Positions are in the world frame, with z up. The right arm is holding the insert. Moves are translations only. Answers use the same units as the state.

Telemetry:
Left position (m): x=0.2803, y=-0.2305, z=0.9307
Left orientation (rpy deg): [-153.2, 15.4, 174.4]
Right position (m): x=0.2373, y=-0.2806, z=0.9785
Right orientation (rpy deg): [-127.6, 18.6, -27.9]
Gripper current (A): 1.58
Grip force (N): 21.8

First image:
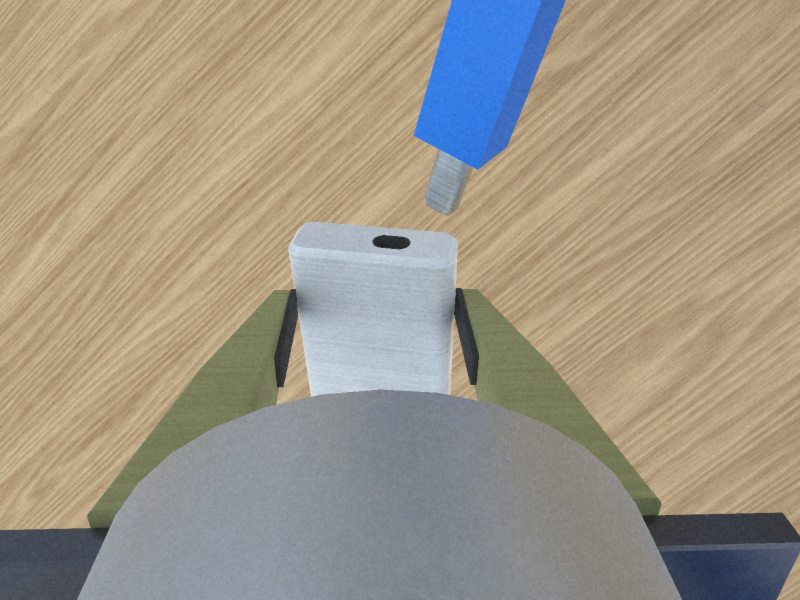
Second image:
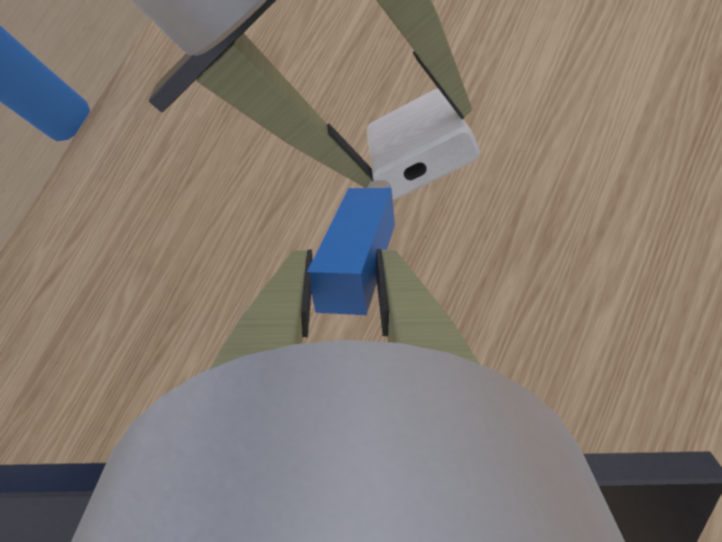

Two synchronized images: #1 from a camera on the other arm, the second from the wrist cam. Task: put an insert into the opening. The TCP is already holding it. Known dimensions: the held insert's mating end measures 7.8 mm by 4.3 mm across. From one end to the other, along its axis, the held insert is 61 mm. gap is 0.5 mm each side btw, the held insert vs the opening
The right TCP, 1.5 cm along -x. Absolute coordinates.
x=0.2223, y=-0.2806, z=0.9785
